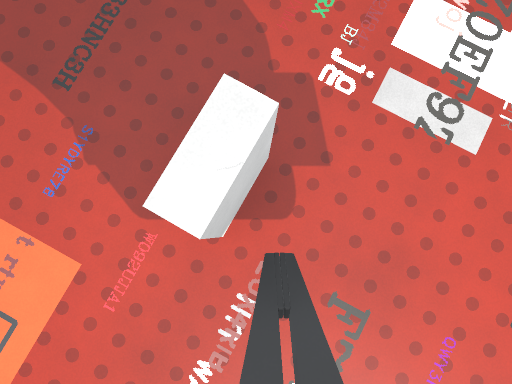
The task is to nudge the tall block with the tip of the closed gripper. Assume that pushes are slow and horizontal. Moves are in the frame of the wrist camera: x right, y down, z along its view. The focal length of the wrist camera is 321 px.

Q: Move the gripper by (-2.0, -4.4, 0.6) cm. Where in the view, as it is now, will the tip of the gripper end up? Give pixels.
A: (228, 146)

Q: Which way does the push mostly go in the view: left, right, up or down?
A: up

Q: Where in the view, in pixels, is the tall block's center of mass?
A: (223, 175)

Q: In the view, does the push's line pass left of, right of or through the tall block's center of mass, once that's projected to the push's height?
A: Right of it

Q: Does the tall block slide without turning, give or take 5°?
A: No.
